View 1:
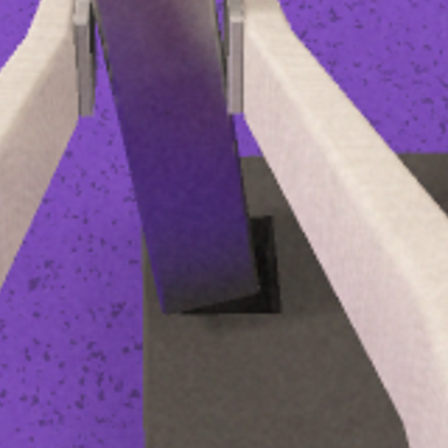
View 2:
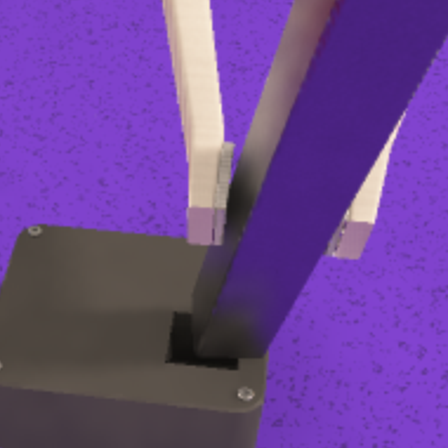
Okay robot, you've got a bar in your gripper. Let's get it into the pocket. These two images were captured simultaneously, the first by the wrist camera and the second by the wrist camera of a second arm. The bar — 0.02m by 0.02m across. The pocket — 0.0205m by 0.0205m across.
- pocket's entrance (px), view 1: x=228, y=264
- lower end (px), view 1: x=201, y=264
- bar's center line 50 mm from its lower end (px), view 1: x=165, y=74
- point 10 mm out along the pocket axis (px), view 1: x=229, y=244
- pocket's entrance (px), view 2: x=205, y=340
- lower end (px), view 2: x=227, y=324
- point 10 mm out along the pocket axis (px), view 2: x=208, y=314
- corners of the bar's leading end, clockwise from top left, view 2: x=191, y=291, x=261, y=293, x=265, y=358, x=193, y=356
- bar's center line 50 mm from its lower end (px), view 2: x=270, y=230
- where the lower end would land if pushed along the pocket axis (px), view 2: x=226, y=337
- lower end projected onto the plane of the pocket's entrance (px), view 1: x=201, y=274
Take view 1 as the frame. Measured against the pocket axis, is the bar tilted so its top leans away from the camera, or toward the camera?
away
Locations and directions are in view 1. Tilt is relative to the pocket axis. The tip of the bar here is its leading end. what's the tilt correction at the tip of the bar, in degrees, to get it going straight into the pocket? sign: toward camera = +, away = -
-18°
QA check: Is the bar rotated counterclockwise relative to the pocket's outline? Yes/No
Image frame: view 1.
Yes
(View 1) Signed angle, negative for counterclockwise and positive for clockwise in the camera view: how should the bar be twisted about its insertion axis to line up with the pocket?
10°
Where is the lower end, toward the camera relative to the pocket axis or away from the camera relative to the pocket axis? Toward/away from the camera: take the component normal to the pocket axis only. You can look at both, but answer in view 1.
toward
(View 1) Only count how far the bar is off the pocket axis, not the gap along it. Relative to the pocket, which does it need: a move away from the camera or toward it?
away
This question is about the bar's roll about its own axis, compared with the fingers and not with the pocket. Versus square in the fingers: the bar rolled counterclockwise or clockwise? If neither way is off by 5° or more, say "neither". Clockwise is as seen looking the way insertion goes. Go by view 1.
counterclockwise
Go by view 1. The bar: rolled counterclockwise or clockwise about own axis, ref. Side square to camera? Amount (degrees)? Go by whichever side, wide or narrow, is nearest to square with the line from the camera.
counterclockwise, 3°
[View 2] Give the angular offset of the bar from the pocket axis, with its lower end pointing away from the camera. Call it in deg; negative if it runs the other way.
19
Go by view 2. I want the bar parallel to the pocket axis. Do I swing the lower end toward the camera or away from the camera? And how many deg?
toward, 19°
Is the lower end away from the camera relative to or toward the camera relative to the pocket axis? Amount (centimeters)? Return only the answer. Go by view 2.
away, 0.2 cm
